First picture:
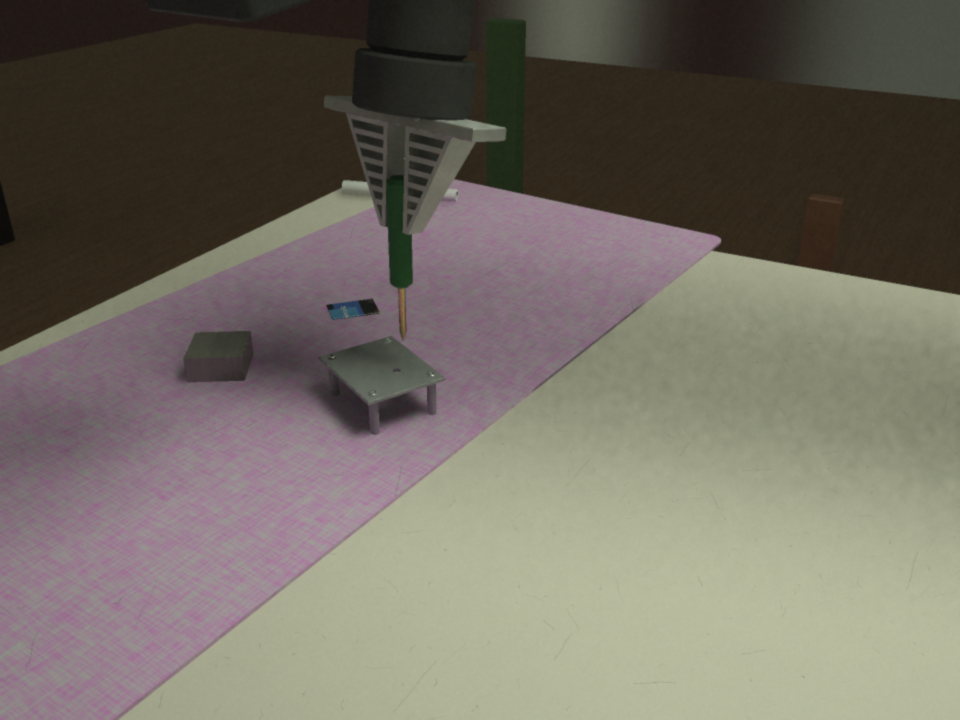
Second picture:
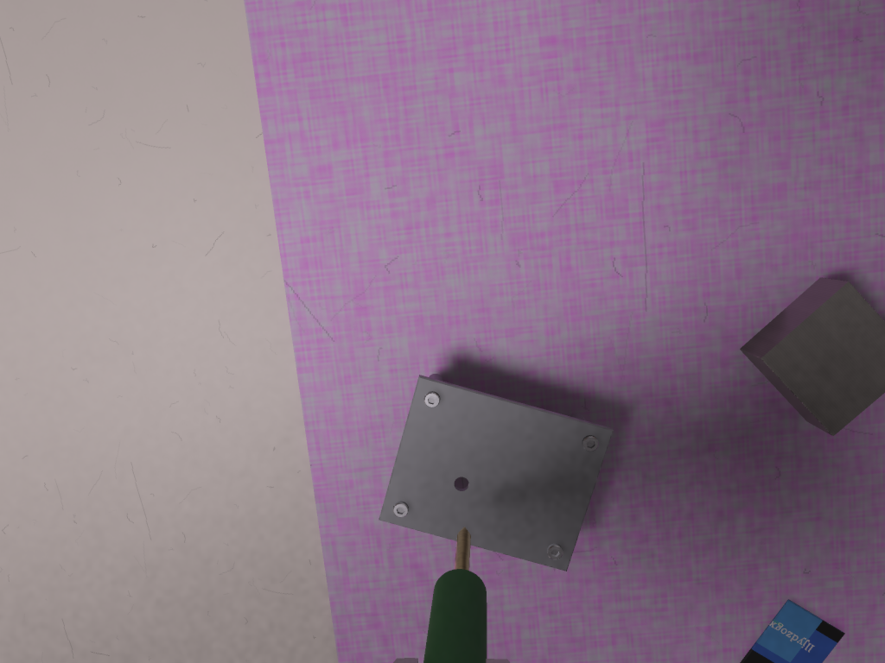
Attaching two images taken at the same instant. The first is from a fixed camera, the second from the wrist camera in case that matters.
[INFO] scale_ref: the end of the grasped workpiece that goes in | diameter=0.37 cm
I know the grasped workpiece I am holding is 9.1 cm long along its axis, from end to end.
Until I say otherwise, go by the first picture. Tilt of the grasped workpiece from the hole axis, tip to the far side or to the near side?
Far side
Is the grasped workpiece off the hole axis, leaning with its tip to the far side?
Yes
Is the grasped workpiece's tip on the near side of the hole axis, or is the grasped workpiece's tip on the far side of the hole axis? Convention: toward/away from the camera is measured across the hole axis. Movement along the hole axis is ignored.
Far side
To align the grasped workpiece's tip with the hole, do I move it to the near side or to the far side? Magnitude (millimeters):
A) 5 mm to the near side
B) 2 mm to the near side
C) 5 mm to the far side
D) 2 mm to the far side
A
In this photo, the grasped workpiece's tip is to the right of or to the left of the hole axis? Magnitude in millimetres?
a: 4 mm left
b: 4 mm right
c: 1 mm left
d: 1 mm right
b
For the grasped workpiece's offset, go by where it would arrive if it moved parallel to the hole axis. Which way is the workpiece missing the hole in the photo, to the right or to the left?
It's missing it to the right.
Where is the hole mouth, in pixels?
(396, 370)
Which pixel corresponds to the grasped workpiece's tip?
(403, 341)
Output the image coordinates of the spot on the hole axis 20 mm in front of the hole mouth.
(394, 337)
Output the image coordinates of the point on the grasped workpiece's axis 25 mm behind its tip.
(401, 299)
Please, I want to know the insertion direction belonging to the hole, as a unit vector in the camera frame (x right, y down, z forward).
[0.00, 0.88, 0.48]
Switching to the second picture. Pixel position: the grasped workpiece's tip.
(464, 527)
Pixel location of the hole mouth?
(461, 484)
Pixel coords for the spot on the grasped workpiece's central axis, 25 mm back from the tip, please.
(461, 572)
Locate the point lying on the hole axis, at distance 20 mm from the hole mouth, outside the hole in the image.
(461, 512)
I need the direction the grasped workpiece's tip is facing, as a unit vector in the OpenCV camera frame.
[0.06, -0.14, 0.99]
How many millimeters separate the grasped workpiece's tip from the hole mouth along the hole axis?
15 mm
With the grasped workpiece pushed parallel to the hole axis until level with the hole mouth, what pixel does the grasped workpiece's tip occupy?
(464, 505)
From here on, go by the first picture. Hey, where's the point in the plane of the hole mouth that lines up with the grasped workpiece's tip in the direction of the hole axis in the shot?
(404, 365)
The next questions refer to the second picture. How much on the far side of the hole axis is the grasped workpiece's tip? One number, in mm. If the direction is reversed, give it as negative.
7
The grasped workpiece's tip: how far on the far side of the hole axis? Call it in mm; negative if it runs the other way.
7
